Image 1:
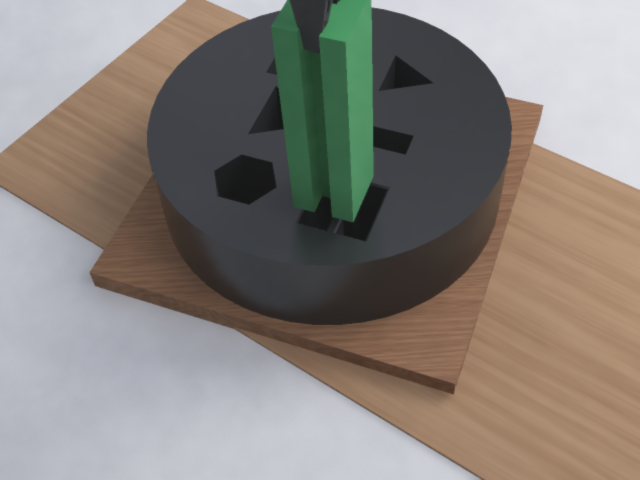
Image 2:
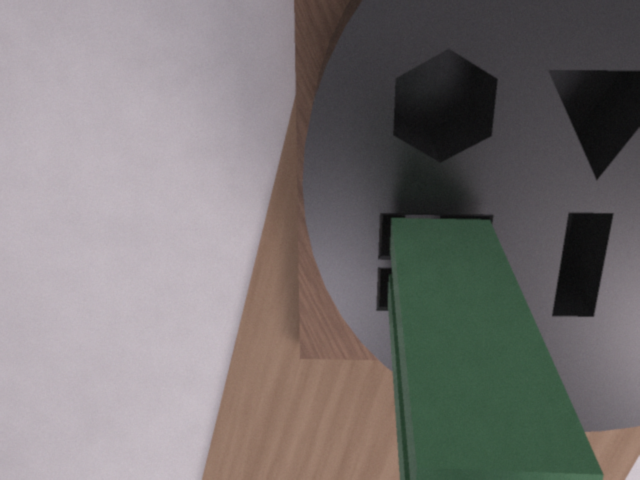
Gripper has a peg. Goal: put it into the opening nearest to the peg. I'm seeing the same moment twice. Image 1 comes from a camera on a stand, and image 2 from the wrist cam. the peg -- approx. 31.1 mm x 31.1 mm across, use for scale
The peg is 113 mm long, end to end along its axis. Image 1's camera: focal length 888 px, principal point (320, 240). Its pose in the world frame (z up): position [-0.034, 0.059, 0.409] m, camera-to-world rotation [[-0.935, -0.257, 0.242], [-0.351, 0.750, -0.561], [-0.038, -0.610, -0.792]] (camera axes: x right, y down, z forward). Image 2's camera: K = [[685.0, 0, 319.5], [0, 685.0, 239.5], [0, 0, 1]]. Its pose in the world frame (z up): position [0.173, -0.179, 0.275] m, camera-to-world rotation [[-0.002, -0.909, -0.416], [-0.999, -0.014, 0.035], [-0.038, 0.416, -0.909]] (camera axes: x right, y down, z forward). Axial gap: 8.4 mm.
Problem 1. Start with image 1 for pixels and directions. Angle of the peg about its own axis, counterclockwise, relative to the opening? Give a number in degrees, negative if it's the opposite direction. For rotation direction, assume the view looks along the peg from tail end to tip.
0
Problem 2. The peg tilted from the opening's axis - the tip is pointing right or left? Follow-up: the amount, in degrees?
1° right
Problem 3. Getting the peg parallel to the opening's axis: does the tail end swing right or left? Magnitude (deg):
1° right
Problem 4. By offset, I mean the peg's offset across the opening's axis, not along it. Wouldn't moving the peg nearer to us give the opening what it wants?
Yes
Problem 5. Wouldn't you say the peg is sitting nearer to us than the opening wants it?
No
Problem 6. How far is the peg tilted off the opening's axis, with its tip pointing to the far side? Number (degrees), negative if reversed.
1
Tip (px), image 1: (334, 191)
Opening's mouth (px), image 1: (343, 204)
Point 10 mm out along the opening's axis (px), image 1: (342, 191)
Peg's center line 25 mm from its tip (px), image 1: (331, 157)
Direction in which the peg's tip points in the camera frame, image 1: [0.06, 0.60, 0.80]
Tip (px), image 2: (437, 262)
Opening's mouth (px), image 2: (432, 264)
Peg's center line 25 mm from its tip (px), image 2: (445, 299)
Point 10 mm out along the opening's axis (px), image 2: (436, 277)
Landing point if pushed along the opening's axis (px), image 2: (434, 251)
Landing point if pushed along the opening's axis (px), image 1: (334, 202)
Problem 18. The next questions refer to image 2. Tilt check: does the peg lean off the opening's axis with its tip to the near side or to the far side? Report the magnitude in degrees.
1° to the far side
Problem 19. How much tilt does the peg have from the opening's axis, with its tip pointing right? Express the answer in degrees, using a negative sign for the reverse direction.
1
